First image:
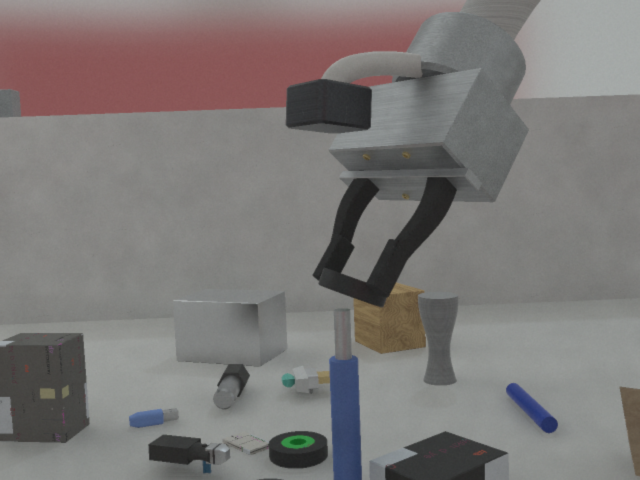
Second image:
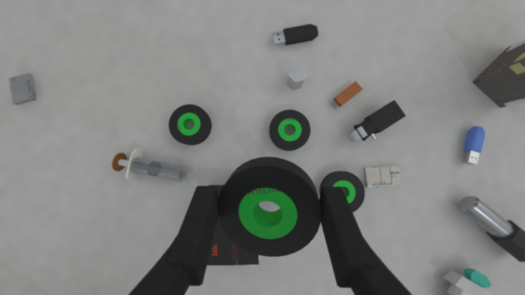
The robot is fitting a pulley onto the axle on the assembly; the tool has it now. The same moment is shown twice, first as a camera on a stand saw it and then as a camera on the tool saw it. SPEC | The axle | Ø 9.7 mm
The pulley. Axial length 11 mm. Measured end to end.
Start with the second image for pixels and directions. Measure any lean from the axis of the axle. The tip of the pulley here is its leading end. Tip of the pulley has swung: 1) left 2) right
2

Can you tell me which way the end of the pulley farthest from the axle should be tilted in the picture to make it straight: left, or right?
Right

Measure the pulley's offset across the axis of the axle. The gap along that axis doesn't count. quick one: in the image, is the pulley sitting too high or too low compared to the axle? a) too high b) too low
b

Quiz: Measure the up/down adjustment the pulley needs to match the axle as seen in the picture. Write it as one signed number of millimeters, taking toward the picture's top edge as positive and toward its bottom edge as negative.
+3 mm

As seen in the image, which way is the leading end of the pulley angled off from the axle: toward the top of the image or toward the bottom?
top

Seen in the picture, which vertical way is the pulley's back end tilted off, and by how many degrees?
Down, 22°
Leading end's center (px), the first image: (350, 296)
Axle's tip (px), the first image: (341, 310)
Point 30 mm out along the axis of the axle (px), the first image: (340, 258)
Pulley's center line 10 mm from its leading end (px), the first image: (356, 279)
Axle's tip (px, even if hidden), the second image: (278, 190)
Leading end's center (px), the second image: (270, 199)
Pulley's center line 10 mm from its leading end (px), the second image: (267, 213)
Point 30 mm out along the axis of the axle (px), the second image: (284, 200)
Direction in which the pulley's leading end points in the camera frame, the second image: [0.13, -0.29, 0.95]
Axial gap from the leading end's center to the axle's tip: 8 mm
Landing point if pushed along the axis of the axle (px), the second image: (269, 197)
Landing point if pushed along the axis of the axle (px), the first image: (350, 310)

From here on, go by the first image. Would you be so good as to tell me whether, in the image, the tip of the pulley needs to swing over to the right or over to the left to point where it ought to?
It needs to swing 22° over to the right.

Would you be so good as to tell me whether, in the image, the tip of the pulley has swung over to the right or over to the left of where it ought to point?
It has swung 22° over to the left.

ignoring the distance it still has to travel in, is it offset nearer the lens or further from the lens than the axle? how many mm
nearer the lens, 1 mm

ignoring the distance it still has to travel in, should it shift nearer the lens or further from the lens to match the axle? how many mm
further from the lens, 1 mm
